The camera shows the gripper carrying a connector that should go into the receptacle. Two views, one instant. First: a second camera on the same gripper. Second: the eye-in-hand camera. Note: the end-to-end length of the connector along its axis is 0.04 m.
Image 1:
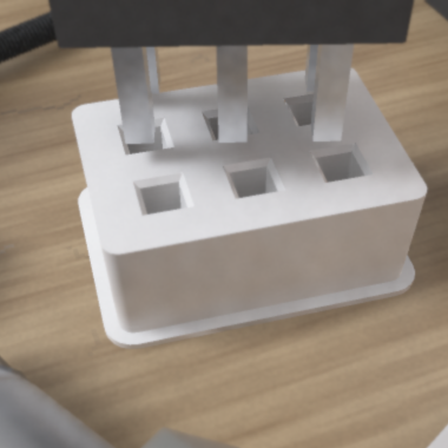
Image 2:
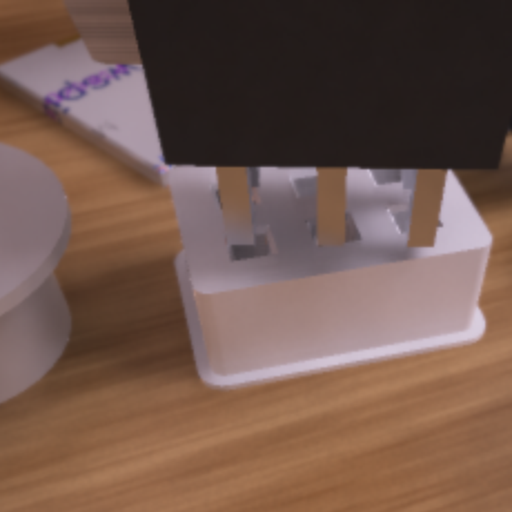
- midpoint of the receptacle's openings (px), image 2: (323, 204)
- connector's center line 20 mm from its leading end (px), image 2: (332, 46)
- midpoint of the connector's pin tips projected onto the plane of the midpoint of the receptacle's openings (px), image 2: (331, 224)
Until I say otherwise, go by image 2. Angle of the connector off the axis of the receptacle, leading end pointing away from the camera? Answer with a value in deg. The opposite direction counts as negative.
+4
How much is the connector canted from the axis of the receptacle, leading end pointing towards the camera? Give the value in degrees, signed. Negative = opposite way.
-4
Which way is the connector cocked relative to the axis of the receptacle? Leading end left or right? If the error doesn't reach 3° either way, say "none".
none
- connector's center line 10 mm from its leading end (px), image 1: (232, 30)
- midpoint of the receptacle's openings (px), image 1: (241, 148)
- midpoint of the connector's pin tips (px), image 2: (331, 207)
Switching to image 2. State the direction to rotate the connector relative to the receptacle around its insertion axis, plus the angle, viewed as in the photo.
counterclockwise, 15°
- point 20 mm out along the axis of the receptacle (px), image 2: (320, 46)
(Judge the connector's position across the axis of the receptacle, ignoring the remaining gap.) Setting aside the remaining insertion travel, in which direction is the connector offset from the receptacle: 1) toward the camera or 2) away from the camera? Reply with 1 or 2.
1
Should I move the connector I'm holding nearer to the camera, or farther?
I should move it farther.
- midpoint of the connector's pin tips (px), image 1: (232, 109)
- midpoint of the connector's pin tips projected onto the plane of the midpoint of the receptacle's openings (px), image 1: (232, 126)
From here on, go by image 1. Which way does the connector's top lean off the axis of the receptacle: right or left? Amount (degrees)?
left, 1°
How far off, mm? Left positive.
1.2 mm
